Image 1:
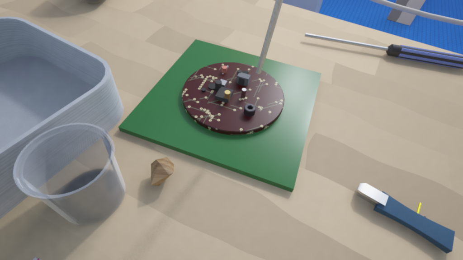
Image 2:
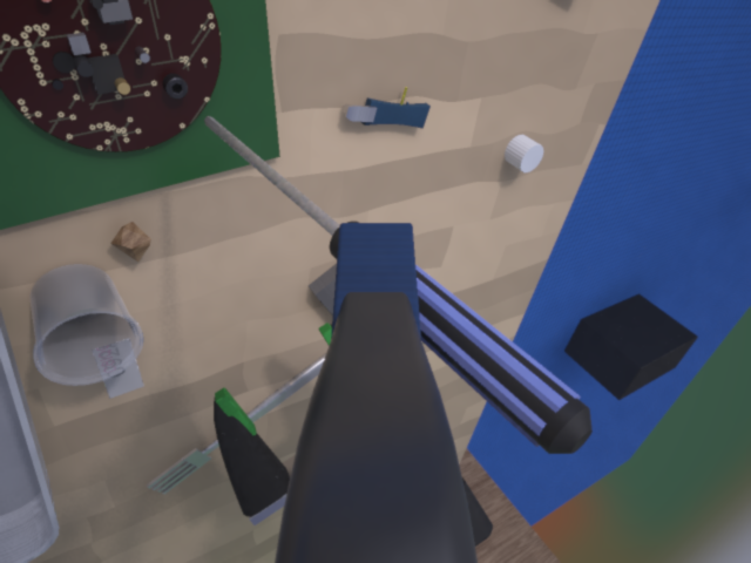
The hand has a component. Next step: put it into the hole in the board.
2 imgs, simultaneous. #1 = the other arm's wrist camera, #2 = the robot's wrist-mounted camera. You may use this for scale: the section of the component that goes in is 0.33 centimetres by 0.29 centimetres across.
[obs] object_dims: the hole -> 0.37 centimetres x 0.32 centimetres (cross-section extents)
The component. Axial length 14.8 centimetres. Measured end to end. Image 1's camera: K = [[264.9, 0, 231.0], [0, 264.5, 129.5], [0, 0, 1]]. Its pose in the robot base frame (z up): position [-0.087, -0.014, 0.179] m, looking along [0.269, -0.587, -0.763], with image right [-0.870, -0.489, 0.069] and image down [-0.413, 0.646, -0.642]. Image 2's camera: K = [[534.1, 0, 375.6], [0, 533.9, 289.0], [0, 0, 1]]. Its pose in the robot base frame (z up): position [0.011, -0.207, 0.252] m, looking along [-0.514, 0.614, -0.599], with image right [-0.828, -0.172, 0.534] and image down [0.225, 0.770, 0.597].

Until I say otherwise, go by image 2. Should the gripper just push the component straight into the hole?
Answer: No. Swing the component's rear end 4.9 degrees left, pivoting on its tip. Twist it 3.3 degrees clockwise, as seen from its rear end. Move the component 1.2 mm left. Then guide it straight in.
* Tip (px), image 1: (258, 72)
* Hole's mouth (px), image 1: (250, 107)
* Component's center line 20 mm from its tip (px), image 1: (267, 41)
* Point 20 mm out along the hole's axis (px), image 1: (254, 83)
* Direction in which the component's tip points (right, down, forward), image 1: [-0.16, 0.63, 0.76]
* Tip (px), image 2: (208, 120)
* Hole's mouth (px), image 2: (177, 89)
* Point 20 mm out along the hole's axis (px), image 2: (196, 111)
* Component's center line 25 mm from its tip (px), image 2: (243, 150)
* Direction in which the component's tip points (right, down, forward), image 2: [-0.60, -0.55, 0.58]
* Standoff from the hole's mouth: 28.7 mm
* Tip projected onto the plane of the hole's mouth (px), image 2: (180, 88)
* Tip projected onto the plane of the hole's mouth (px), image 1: (251, 107)

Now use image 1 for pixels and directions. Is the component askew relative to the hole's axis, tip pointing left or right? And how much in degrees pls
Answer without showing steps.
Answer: 5.1 degrees left

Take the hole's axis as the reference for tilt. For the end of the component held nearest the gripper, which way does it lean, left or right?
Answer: right
